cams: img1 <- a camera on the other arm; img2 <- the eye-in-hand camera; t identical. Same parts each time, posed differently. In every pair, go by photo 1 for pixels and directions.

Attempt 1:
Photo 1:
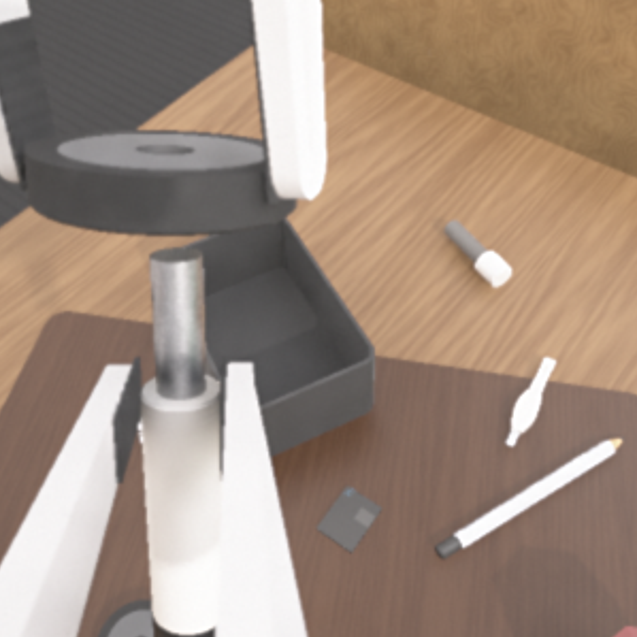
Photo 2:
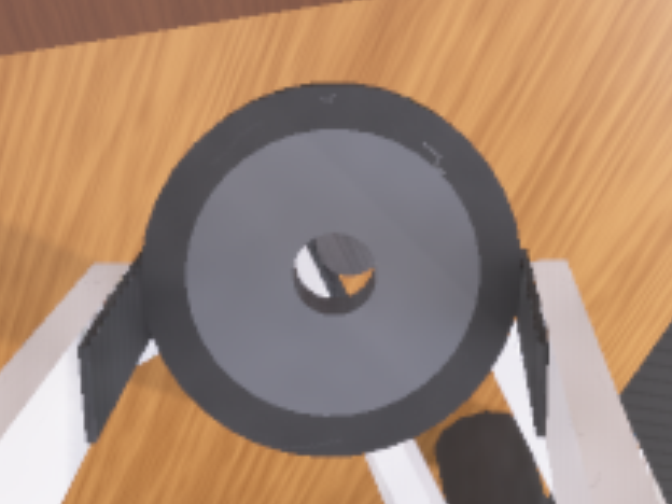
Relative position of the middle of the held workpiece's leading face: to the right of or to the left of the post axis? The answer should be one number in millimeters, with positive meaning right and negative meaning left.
-2
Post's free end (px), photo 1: (176,254)

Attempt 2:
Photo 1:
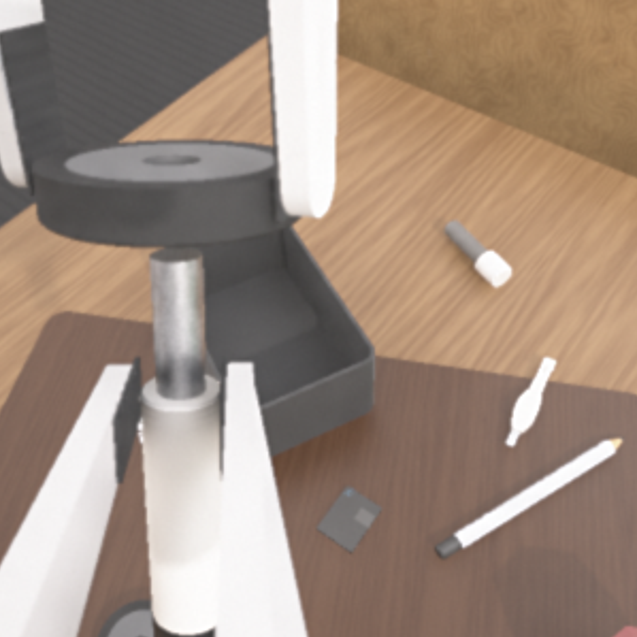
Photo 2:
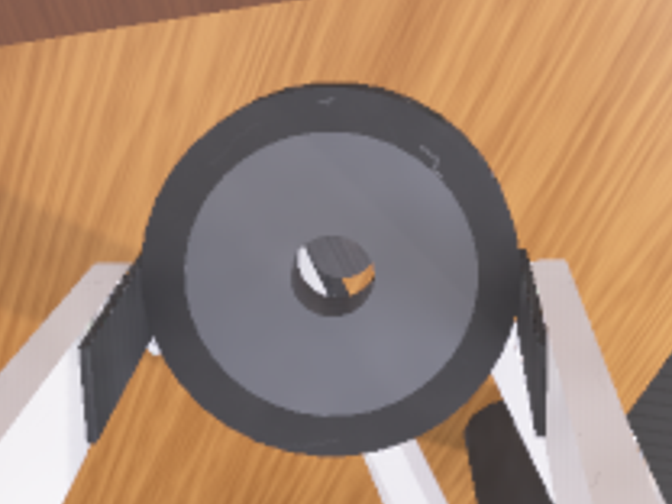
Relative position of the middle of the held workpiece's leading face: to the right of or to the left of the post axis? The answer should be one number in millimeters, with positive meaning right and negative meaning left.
0
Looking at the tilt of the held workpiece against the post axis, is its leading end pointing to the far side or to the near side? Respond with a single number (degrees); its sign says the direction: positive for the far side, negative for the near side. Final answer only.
0
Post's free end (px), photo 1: (176,254)

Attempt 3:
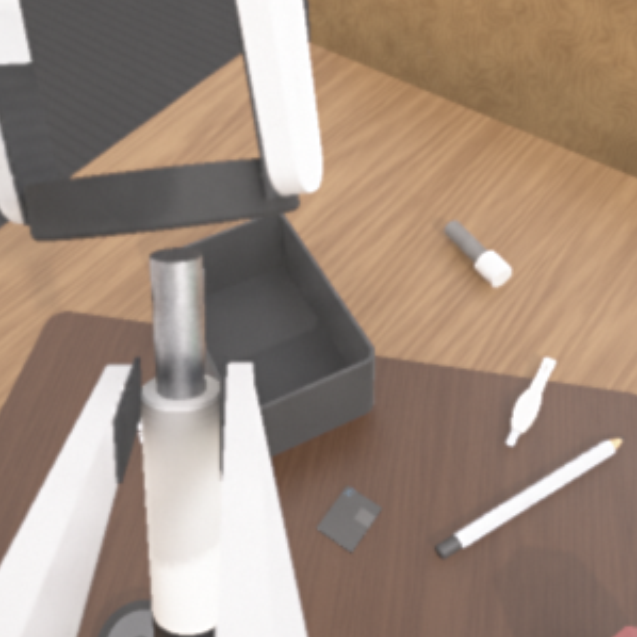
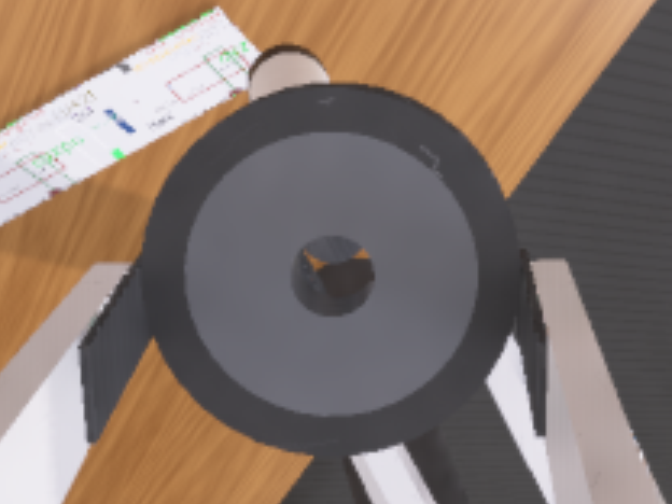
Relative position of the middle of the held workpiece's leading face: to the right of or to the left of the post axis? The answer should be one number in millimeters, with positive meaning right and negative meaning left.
-1
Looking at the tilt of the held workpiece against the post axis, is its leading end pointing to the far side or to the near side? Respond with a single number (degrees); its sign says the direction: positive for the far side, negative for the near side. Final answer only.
-13
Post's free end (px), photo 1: (176,254)

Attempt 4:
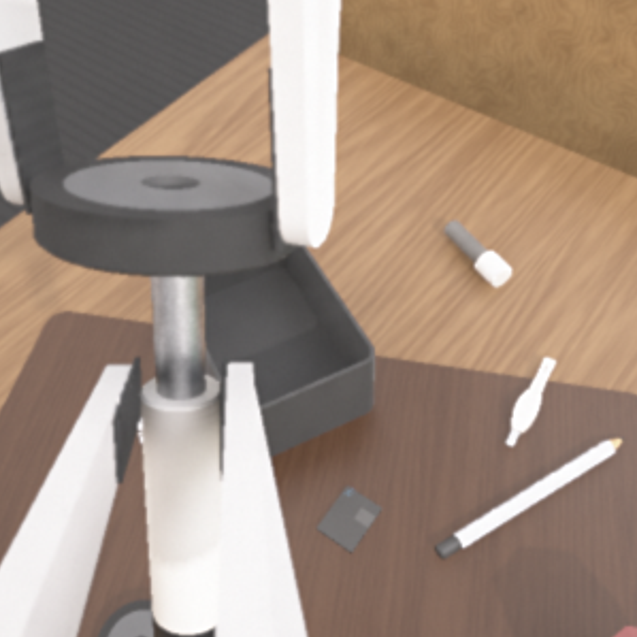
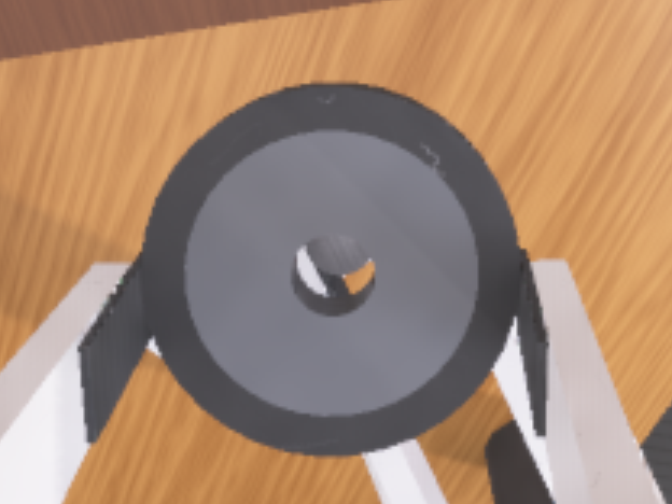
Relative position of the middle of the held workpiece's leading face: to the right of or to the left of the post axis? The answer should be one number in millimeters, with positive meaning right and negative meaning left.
-1
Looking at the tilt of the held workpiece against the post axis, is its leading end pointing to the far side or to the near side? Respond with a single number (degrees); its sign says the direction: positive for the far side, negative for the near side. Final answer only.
2
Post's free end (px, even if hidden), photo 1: (176,254)
